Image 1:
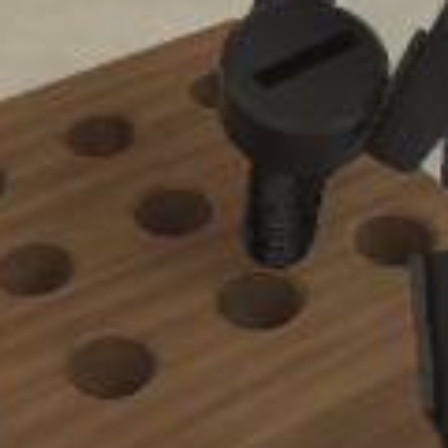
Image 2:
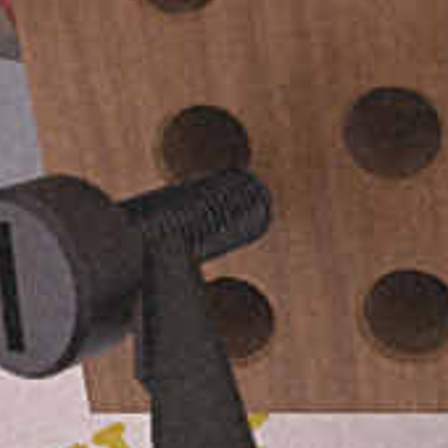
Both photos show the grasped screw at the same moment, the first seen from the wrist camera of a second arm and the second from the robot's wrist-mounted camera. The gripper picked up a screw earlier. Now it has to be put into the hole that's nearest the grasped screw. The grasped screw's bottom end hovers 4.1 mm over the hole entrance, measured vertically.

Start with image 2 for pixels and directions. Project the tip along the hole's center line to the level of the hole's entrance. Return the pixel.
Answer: (247, 195)
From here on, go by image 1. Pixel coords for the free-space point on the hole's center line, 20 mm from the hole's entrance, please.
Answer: (257, 177)
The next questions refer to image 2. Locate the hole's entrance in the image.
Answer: (203, 151)
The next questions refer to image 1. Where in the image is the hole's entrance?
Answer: (258, 296)
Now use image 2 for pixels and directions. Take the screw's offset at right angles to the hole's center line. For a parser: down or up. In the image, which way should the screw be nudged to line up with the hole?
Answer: up
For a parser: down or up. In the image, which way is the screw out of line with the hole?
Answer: down
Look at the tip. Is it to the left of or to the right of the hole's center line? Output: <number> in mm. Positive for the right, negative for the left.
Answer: 5.7
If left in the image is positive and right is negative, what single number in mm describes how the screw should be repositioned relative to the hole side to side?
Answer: +5.7 mm
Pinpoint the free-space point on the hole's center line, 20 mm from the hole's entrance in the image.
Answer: (158, 201)
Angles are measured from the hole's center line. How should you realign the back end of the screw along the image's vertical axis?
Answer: Tilt it down
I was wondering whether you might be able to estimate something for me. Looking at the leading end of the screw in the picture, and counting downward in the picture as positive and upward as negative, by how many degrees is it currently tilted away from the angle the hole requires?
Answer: +3°
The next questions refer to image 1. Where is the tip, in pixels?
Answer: (276, 238)
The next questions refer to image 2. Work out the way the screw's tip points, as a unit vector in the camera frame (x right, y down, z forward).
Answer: [0.65, -0.20, 0.74]
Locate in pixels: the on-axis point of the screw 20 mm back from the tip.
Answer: (138, 241)
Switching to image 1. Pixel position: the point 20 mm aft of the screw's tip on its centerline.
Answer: (290, 158)
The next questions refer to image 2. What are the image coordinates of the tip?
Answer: (240, 205)
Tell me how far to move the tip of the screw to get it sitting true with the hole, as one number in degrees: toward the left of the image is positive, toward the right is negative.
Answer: 21°
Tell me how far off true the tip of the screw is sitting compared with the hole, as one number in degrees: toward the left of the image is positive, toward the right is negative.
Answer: -21°
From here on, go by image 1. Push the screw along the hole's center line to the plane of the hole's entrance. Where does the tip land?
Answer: (276, 260)
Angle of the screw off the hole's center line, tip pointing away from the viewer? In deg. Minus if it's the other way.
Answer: 20
